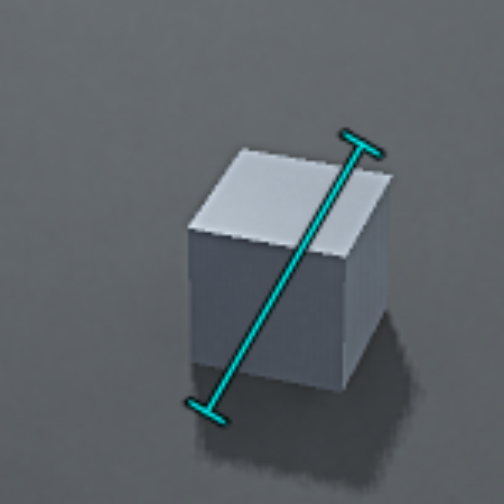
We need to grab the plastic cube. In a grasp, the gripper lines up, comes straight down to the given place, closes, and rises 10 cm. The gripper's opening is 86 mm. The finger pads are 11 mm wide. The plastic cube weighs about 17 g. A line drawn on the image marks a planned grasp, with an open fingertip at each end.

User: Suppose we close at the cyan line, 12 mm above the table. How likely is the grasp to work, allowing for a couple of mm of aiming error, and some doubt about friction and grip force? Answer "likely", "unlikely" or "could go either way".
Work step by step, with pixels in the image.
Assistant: Open fingertips: (207, 412) and (362, 144)
Way in: clear.
The fingers overlap it by 14 mm from their tips.
Width at the pads: 26 mm
Once gripped, the pads press on it head-on.
Weight: about 17 g
Center of mass: (291, 268), 1 mm horizontally from the middle of where it's gripped
The pads can hold that.
Answer: likely
